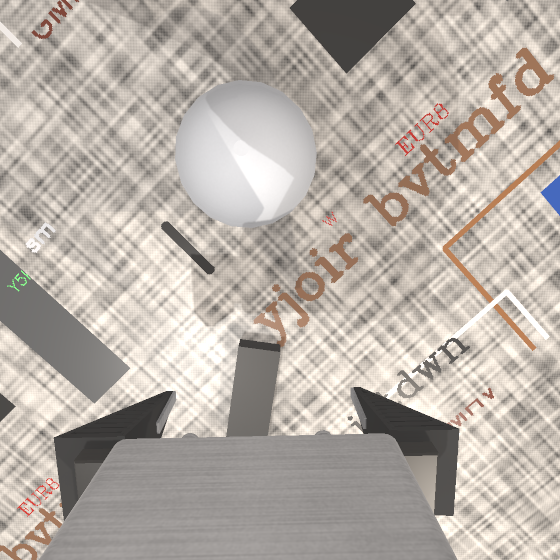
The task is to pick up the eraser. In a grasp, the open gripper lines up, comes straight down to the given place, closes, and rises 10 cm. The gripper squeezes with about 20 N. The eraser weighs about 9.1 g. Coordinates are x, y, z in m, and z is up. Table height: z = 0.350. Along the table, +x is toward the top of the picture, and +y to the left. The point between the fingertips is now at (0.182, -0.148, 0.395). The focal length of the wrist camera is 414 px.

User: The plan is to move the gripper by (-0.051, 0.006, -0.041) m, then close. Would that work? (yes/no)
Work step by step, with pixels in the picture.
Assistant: Open fingertips: (186, 452) and (321, 449)
Their height above the table: 0.005 m
Way in: clear.
Between the pads: nothing. They close 0.003 m to the side of it.
Answer: no
